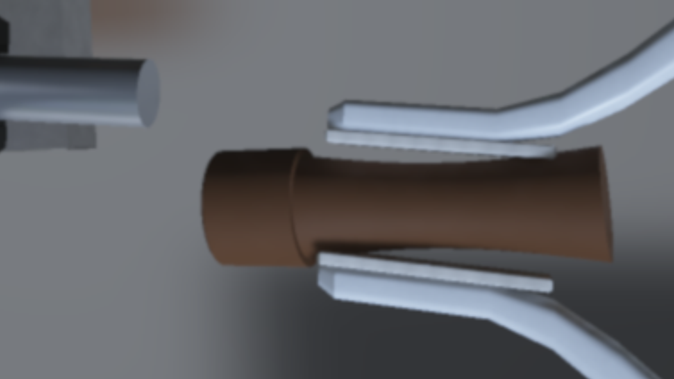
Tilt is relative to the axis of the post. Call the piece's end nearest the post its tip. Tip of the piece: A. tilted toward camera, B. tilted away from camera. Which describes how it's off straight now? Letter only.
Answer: B

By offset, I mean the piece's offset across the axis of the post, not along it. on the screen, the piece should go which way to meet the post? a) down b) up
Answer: b

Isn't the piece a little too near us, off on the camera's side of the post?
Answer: Yes

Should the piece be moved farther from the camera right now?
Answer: Yes

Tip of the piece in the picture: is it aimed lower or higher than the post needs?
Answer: lower

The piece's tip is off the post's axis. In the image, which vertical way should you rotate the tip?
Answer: Up

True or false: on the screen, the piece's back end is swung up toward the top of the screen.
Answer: True
